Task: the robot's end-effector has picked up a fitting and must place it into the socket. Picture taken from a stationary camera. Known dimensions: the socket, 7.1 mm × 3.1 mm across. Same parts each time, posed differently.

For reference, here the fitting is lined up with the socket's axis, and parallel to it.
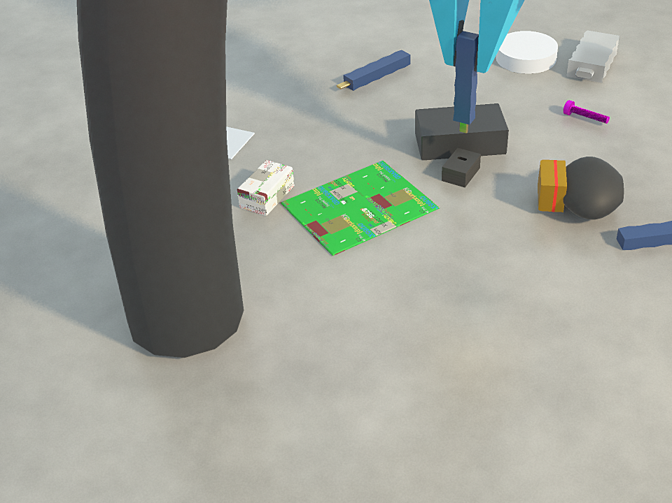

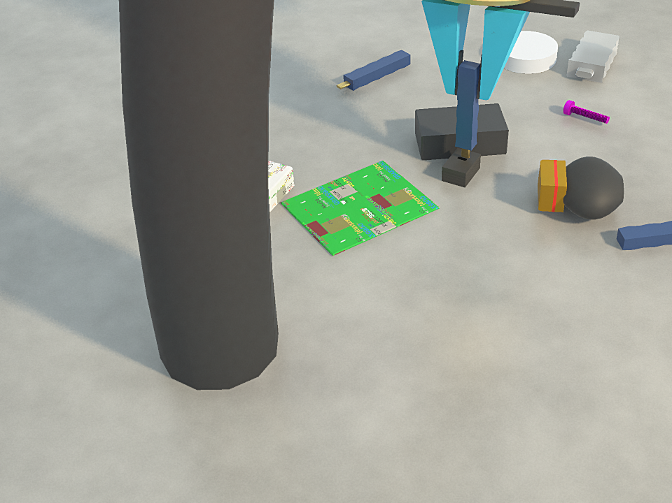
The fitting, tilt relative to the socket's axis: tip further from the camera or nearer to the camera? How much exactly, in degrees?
0°
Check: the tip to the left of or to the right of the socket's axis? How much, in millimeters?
2.2 mm right
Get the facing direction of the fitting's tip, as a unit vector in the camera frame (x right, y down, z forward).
[0.05, 0.76, 0.65]

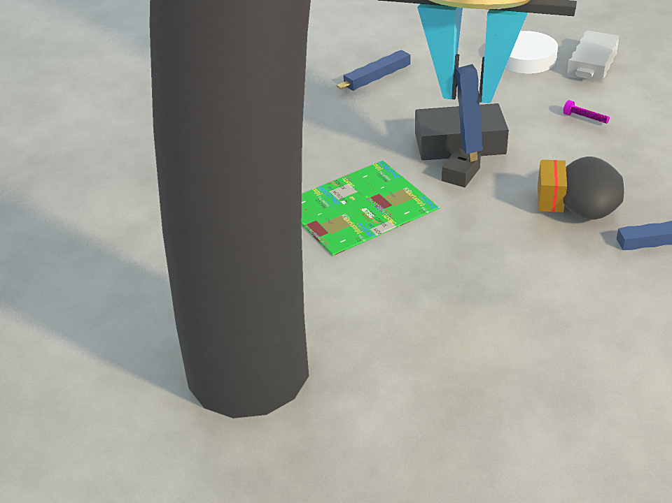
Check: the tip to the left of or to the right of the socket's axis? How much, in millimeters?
7.9 mm right
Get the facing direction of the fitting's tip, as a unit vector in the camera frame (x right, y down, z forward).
[0.16, 0.75, 0.64]

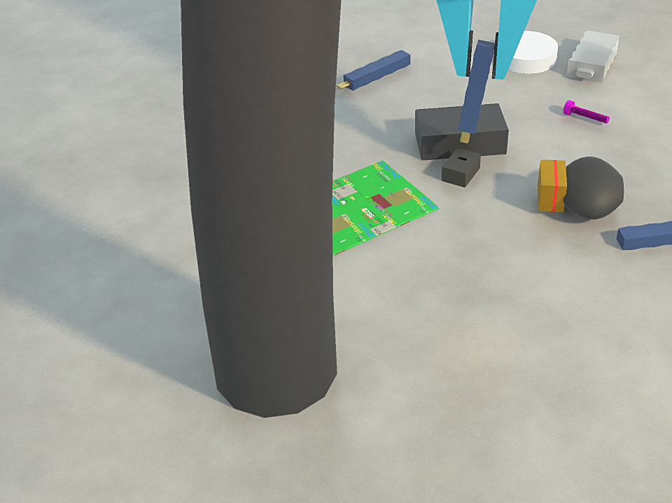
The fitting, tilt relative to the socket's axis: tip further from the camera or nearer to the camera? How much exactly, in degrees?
6° nearer
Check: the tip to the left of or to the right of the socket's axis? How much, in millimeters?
0.7 mm right
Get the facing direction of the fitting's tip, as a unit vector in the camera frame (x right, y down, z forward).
[-0.12, 0.80, 0.58]

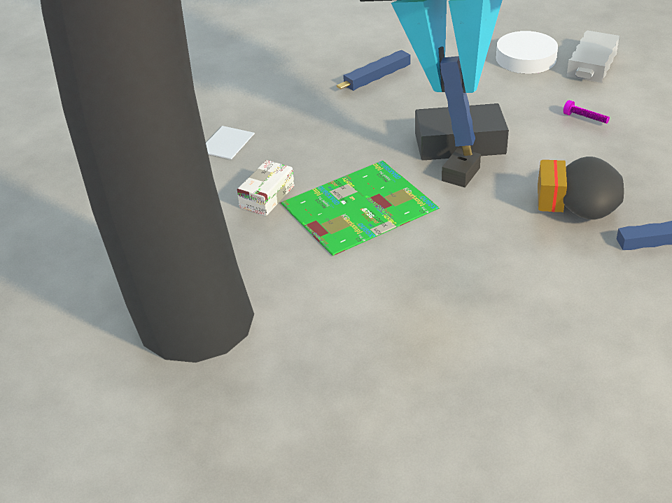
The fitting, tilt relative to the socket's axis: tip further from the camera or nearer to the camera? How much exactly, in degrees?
5° nearer
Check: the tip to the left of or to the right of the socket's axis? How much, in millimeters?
3.8 mm right
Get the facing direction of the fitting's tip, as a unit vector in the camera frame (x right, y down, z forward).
[0.24, 0.81, 0.54]

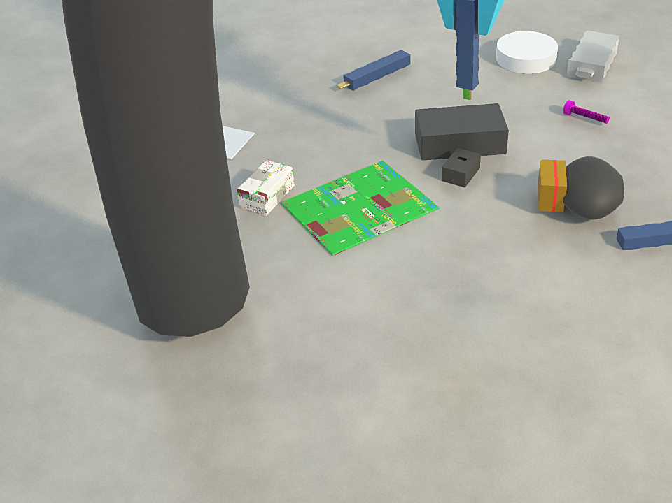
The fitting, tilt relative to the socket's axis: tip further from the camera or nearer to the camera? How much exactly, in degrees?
1° nearer
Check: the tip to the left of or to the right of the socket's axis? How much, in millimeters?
1.4 mm right
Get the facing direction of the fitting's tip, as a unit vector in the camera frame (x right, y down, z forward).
[0.08, 0.77, 0.64]

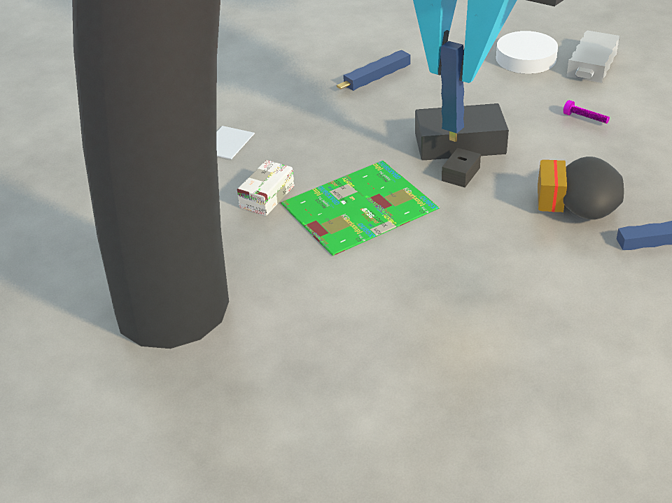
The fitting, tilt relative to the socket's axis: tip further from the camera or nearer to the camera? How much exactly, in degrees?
2° nearer
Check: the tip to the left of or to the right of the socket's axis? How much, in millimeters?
7.0 mm left
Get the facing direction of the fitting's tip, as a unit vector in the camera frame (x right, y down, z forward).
[0.09, 0.78, 0.62]

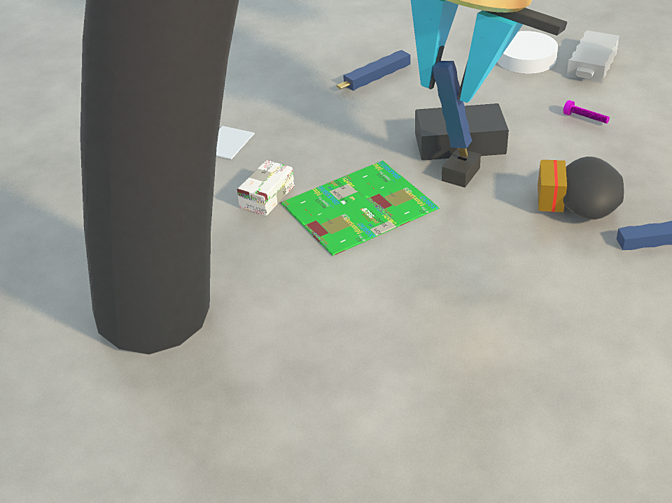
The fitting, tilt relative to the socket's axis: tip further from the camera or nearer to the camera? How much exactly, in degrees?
2° nearer
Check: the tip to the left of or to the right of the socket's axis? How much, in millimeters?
1.3 mm right
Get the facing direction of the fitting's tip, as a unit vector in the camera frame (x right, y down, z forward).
[0.27, 0.77, 0.58]
